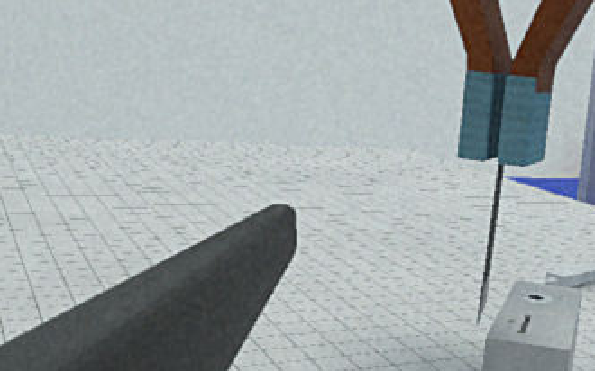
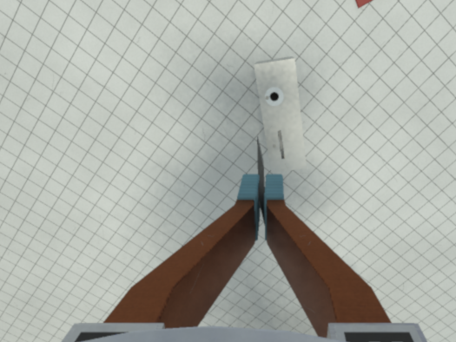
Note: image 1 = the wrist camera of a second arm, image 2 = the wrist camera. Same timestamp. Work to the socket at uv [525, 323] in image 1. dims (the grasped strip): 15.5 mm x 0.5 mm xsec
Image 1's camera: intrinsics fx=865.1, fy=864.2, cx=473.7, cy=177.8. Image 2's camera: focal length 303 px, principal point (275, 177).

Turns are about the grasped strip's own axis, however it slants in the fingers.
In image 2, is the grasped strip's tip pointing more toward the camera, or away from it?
away
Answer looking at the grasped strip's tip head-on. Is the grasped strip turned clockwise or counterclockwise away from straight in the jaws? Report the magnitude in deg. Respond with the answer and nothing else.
clockwise, 10 degrees
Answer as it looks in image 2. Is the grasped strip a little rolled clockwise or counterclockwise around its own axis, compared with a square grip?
counterclockwise
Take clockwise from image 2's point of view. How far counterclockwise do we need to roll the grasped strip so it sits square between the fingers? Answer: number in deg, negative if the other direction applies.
-10
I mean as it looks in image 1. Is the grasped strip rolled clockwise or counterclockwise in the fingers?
counterclockwise
